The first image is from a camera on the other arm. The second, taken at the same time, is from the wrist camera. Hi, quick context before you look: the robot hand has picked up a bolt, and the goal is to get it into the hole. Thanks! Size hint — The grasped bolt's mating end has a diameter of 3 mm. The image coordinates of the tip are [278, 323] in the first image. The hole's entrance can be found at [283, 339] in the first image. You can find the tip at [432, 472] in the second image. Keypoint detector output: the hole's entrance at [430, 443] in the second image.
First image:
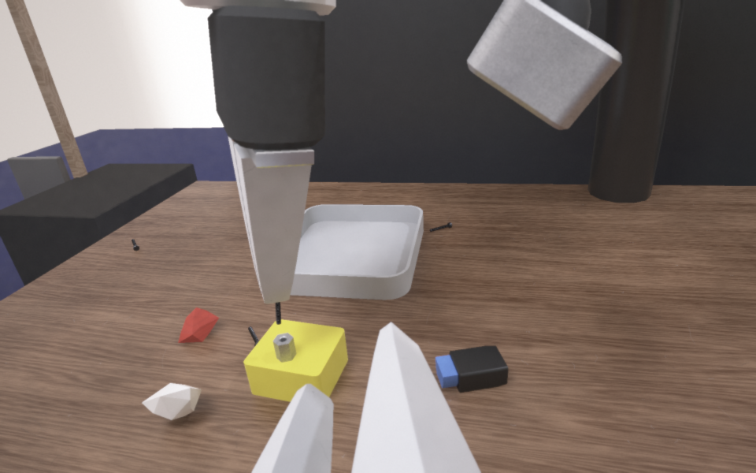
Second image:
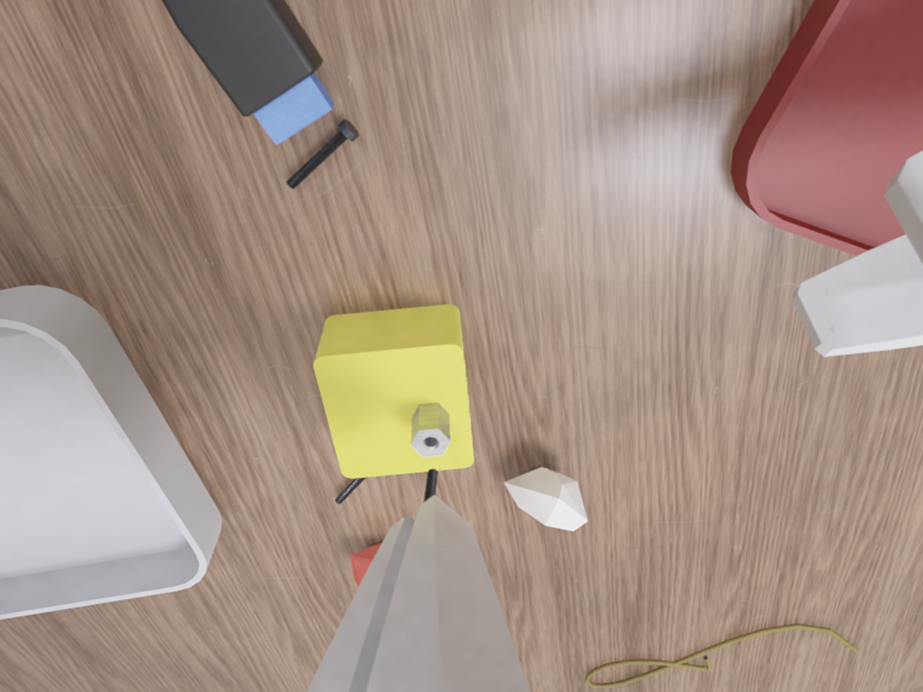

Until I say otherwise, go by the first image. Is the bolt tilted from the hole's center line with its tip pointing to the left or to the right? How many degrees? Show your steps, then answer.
Tip at [278, 323]
10 mm back along its center line: [278, 308]
If it were straight, that would be at [275, 308]
The difference has a component of 2.3 px to the right
At about 1.88 px/mm, that's 2.3 / 1.88 = 1.2 mm
Its back end leans asin(1.2 / 10) = 7° that way, so its tip points to the left
Answer: 7° left
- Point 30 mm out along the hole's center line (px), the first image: [274, 294]
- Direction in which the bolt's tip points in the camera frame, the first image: [-0.05, 0.91, 0.41]
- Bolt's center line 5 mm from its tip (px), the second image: [431, 484]
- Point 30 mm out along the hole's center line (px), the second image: [430, 524]
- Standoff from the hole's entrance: 11.4 mm
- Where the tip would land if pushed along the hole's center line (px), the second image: [432, 443]
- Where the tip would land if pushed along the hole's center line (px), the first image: [282, 339]
